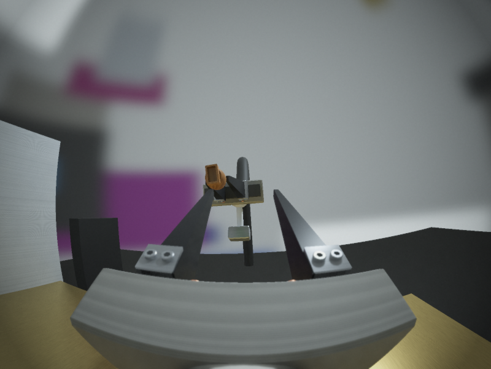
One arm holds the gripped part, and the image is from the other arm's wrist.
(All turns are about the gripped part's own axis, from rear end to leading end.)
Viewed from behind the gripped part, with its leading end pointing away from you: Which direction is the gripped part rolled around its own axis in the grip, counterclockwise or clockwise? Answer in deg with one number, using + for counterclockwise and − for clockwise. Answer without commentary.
-5
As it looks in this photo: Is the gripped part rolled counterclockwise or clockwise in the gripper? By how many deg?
Counterclockwise, 5°
